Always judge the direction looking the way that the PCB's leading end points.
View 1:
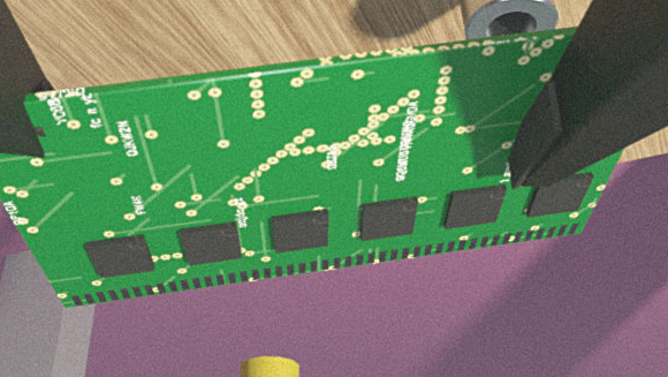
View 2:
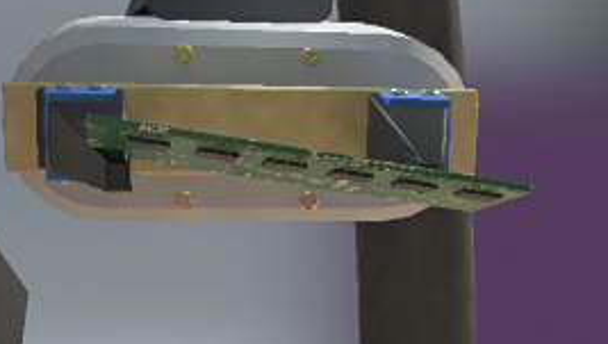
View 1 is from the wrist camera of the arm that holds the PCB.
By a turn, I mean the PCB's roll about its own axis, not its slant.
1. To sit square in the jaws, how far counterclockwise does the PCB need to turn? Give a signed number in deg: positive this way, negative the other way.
-8
